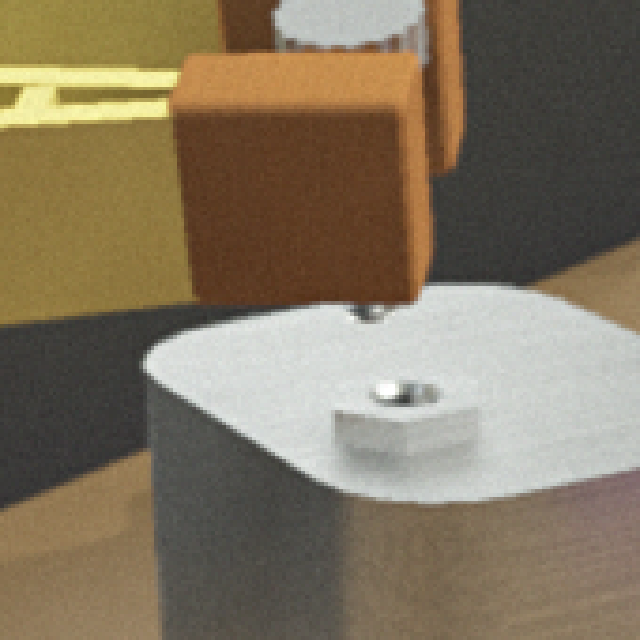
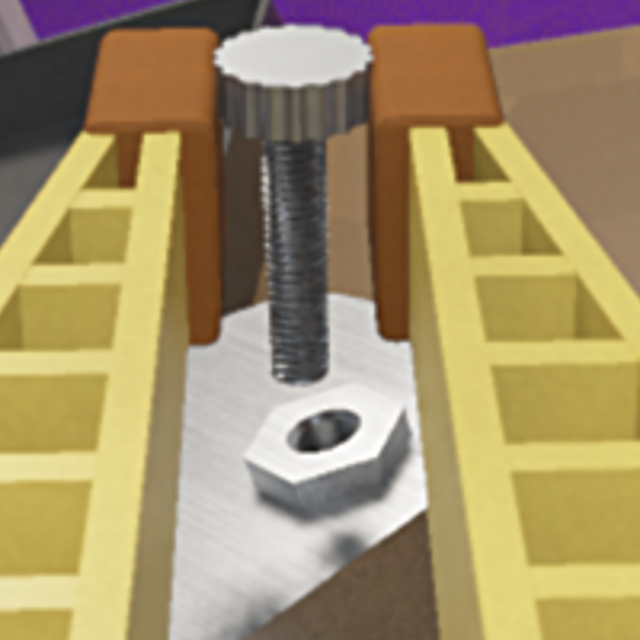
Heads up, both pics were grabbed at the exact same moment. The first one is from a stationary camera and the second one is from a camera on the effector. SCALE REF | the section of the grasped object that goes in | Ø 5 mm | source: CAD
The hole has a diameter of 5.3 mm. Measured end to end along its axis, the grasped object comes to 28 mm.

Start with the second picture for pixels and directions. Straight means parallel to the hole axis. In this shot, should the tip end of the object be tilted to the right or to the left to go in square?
It should be tilted to the right.

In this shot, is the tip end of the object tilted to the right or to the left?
It's tilted to the left.

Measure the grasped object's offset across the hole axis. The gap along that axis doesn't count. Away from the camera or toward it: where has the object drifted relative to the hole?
Toward it
